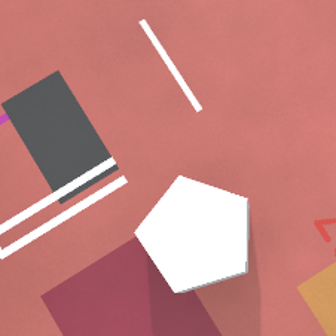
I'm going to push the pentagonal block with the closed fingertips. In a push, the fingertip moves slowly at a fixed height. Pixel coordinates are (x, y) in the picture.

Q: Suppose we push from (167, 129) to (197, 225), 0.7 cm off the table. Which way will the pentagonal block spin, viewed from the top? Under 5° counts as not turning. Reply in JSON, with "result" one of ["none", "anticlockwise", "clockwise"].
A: {"result": "none"}

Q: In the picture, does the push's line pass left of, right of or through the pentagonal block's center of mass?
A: Through it

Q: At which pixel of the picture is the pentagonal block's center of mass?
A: (199, 236)
